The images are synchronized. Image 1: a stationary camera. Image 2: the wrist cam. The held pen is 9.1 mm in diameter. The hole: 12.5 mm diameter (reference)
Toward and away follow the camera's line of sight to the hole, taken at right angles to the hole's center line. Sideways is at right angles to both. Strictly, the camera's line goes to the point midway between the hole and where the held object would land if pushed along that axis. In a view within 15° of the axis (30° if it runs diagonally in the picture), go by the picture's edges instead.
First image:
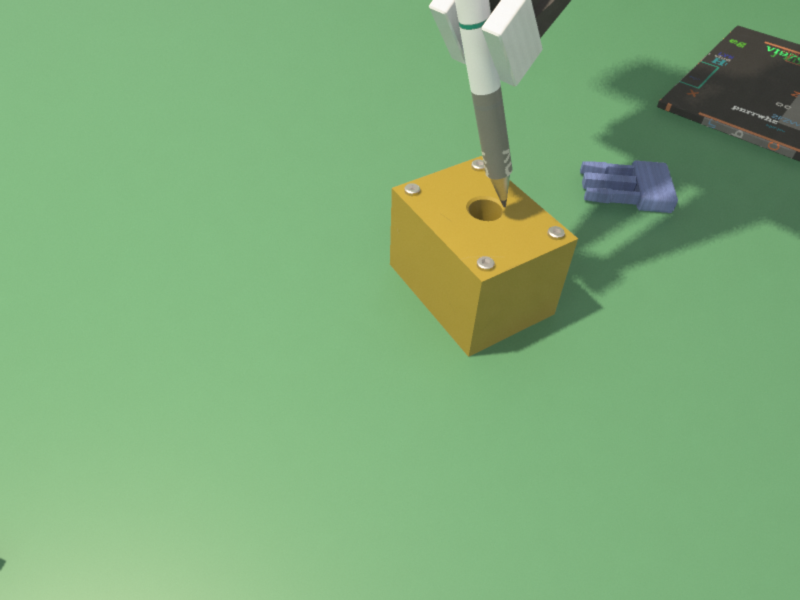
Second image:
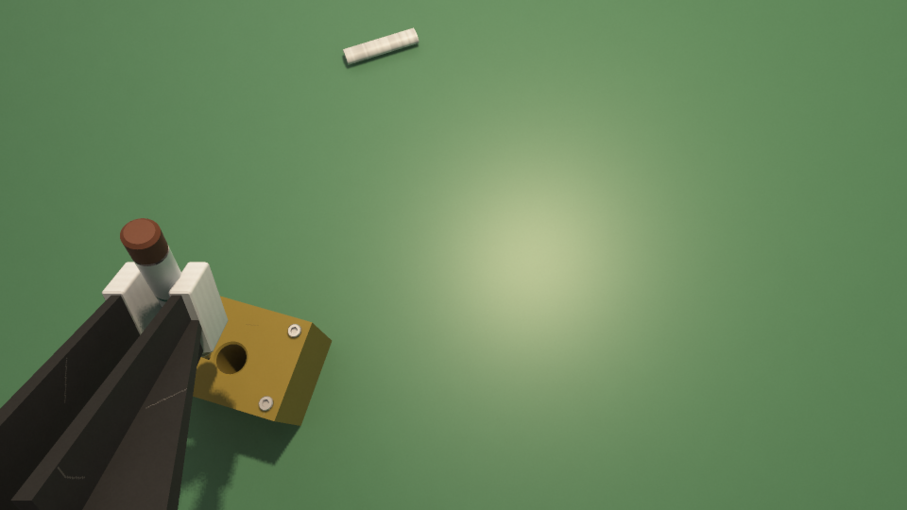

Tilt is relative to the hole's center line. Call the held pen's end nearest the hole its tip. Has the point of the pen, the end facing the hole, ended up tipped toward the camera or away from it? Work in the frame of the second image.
Away from it
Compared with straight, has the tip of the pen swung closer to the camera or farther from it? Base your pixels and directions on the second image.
farther
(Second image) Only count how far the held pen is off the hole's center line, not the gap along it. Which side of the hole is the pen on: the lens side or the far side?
the far side
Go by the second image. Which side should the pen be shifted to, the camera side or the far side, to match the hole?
The camera side, 6.4 mm.
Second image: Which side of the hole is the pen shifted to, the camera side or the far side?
The far side, 6.4 mm.
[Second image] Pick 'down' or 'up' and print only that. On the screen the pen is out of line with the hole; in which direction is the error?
down
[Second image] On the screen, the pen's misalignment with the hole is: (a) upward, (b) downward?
(b) downward
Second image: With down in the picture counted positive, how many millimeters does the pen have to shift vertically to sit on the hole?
-3.2 mm
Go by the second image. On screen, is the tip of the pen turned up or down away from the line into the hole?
down
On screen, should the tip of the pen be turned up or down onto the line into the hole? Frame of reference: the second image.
up
